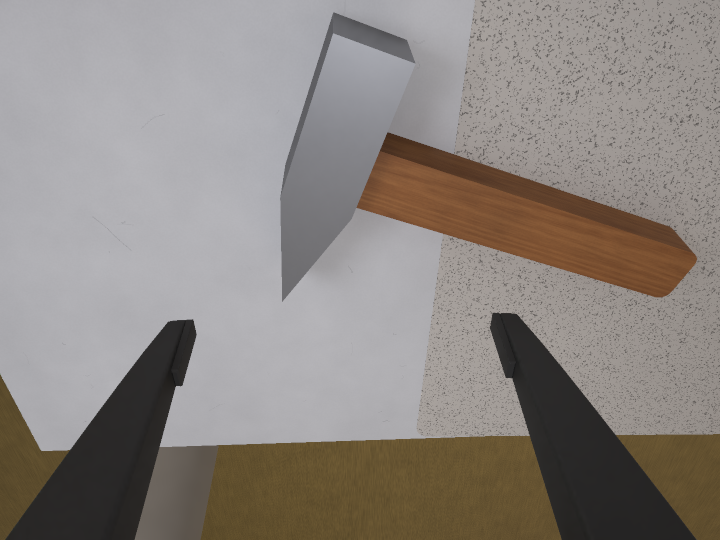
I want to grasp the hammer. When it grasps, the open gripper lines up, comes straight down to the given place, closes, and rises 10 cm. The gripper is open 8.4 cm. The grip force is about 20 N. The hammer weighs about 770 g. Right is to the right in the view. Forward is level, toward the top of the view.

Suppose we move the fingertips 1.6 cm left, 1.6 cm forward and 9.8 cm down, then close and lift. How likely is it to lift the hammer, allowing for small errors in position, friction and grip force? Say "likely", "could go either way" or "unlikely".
likely

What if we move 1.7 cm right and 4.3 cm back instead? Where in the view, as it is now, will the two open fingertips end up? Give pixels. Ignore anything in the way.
[269, 422] and [524, 416]

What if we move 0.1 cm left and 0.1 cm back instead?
[192, 329] and [486, 322]

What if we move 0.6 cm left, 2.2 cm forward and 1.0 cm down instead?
[165, 243] and [470, 238]

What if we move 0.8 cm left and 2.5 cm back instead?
[182, 388] and [454, 381]

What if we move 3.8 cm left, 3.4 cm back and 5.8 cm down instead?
[140, 294] and [352, 290]

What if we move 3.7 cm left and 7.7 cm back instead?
[127, 489] and [361, 482]

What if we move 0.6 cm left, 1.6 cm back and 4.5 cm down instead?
[209, 276] and [440, 271]

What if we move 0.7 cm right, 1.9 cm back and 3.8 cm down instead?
[244, 295] and [479, 291]
